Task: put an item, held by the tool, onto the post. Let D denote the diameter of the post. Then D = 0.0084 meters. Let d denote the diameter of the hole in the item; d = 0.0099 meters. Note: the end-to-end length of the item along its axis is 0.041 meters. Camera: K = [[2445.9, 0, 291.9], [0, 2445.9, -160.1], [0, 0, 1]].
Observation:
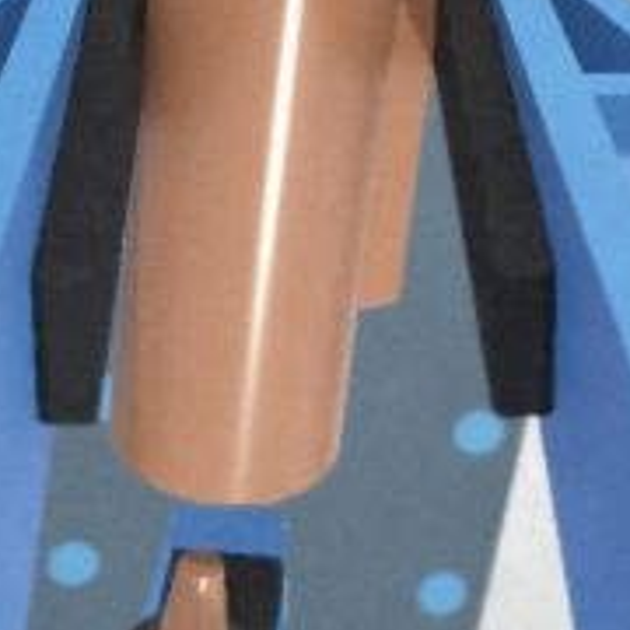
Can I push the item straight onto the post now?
Yes. It's lined up and straight, so guide it straight on.
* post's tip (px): [201, 563]
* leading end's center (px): [222, 437]
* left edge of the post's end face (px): [179, 561]
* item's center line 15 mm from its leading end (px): [250, 196]
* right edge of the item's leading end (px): [337, 450]
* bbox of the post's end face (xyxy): [179, 549, 223, 578]
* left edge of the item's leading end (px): [107, 424]
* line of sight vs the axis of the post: 53°
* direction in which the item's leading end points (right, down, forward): [-0.11, 0.93, 0.35]
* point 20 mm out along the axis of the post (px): [236, 252]
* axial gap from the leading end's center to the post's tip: 9 mm
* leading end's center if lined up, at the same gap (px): [215, 434]
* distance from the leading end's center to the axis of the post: 0 mm
